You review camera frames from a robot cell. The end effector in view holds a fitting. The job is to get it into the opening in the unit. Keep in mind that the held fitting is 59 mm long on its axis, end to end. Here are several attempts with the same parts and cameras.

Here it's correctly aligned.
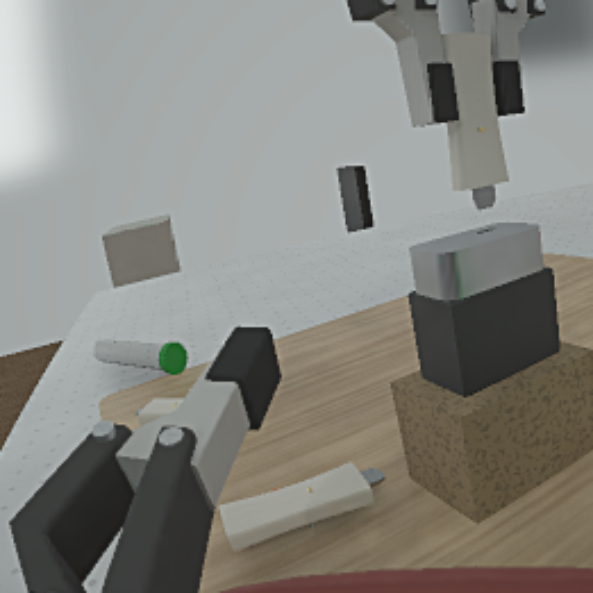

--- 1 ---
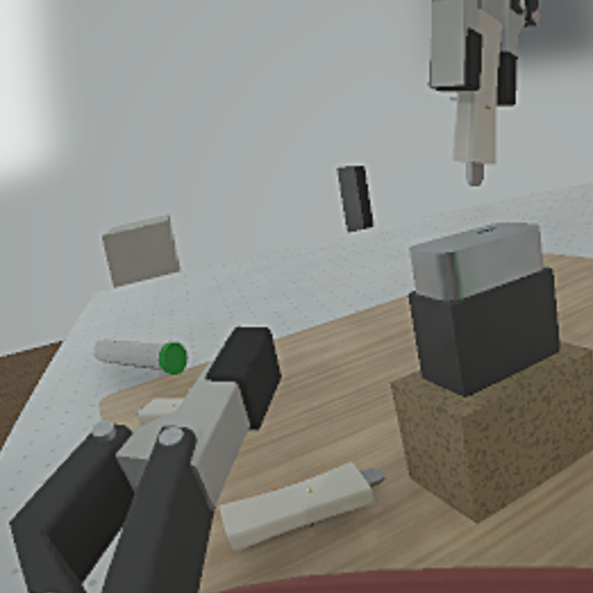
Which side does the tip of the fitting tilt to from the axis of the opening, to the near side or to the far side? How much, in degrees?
Near side, 7 degrees
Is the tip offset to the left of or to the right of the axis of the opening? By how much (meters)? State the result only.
Left, 0.003 m
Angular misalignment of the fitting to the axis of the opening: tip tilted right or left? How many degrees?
Left, 10 degrees
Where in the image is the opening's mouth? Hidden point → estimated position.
(486, 230)

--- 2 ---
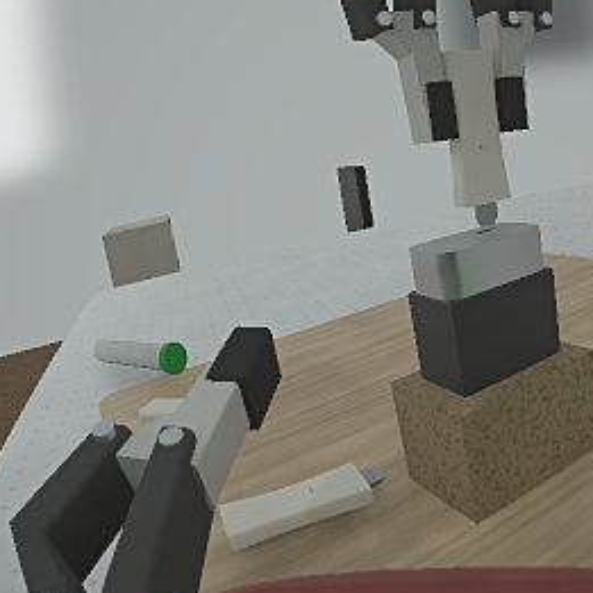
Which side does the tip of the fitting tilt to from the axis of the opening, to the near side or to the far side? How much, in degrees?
0 degrees
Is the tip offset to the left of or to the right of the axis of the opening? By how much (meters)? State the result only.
0.000 m
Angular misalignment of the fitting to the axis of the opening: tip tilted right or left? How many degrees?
0 degrees
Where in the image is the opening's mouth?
(486, 230)

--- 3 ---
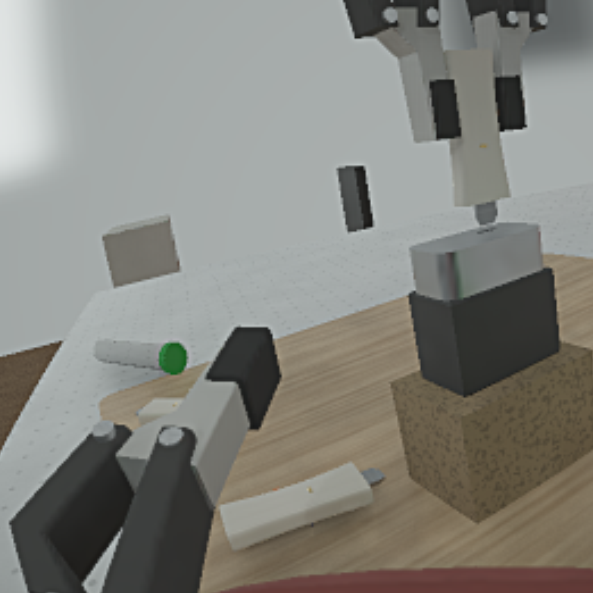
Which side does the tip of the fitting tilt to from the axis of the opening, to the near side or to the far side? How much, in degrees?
0 degrees
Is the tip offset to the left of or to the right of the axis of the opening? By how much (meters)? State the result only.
0.000 m
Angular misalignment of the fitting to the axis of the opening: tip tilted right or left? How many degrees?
0 degrees
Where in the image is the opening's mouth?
(486, 230)

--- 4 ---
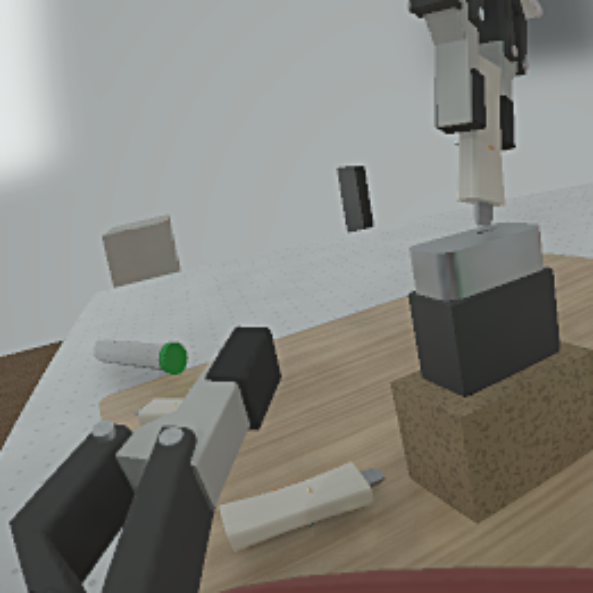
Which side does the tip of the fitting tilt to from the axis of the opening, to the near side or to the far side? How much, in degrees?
Near side, 17 degrees
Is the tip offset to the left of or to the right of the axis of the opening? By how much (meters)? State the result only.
Left, 0.001 m
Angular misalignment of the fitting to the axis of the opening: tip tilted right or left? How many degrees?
Left, 6 degrees
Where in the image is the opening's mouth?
(486, 230)

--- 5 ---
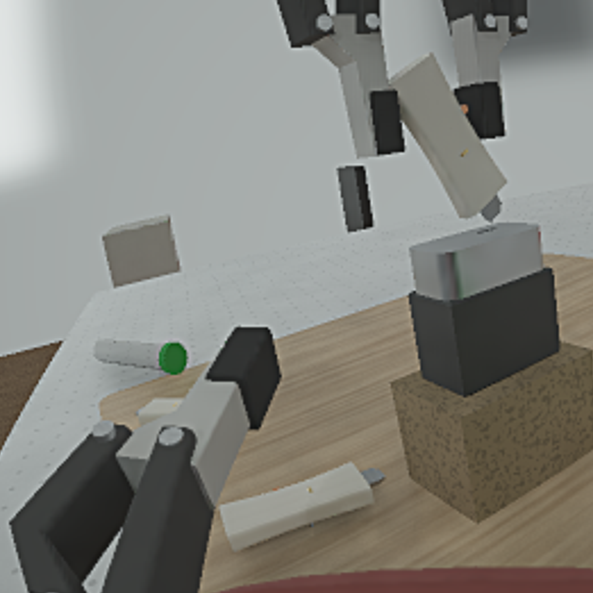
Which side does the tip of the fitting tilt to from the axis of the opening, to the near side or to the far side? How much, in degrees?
Far side, 19 degrees
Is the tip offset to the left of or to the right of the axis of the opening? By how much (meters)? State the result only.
Right, 0.003 m
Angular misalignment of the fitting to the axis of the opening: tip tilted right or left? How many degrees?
Right, 21 degrees
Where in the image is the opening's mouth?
(486, 230)
